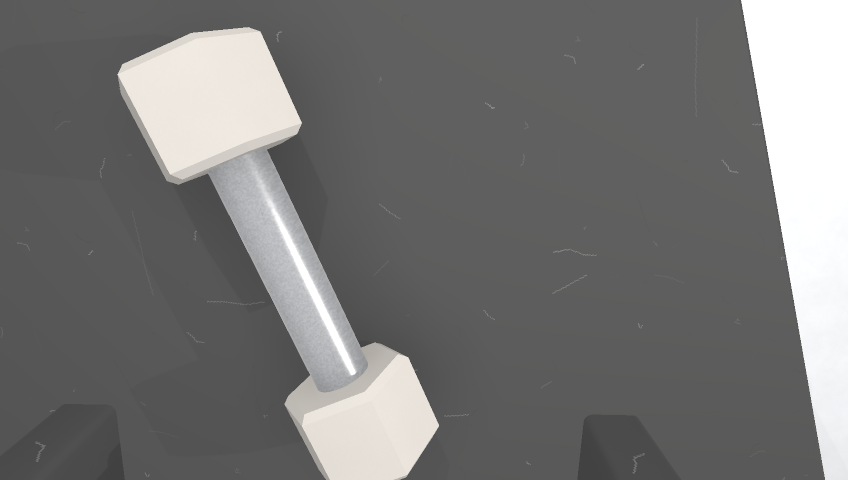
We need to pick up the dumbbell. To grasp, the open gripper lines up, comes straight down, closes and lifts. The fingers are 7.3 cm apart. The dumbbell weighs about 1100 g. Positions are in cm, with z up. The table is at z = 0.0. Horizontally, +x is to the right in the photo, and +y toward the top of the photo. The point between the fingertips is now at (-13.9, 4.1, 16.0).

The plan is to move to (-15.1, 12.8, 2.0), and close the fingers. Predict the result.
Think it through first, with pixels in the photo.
Open fingertips: (262, 21) and (455, 26)
Their height above the table: 2.0 cm
Way in: a finger hits the dumbbell at (218, 39).
Answer: A finger hits the dumbbell on the way in.

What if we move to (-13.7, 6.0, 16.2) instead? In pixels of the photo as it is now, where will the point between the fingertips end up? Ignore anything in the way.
(361, 363)
